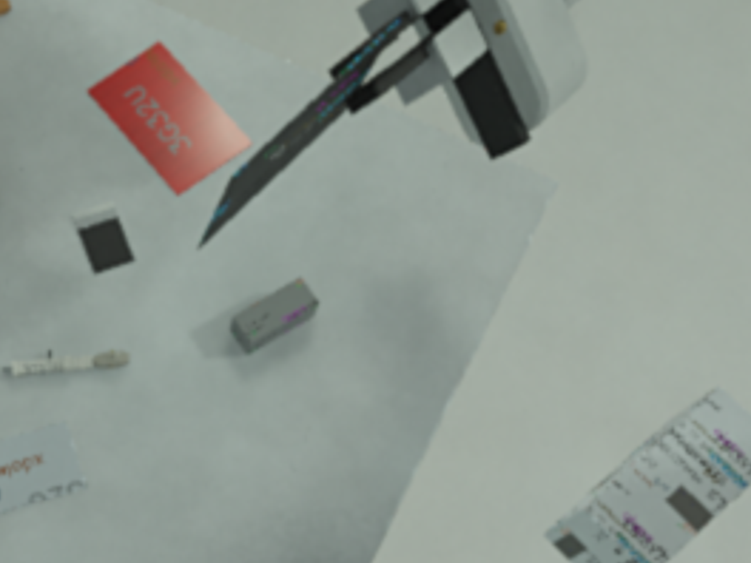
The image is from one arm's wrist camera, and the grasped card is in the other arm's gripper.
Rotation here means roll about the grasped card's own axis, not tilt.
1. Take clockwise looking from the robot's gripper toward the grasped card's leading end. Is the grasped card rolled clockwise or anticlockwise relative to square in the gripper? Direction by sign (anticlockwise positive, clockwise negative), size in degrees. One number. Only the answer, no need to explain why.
-18
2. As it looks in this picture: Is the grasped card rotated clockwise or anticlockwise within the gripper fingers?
anticlockwise
